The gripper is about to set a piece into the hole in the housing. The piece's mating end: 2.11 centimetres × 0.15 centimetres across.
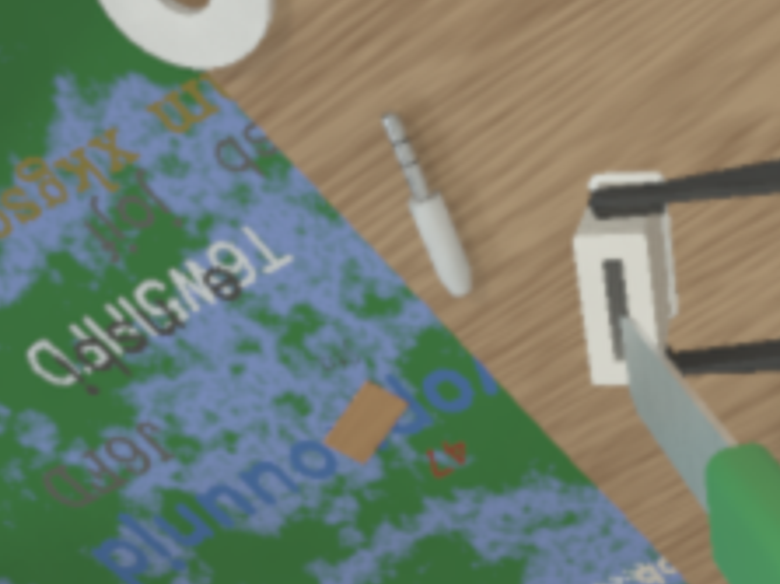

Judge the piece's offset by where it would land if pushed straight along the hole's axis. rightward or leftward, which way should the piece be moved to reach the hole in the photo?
leftward
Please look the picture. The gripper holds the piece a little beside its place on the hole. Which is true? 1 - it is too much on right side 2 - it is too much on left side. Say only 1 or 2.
1
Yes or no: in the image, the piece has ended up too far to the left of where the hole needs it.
No
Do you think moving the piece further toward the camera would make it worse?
No
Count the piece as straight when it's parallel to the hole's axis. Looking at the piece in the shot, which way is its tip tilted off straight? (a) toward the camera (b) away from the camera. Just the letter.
b
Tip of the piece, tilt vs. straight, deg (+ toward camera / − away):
-7°
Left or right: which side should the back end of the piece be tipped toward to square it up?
Left
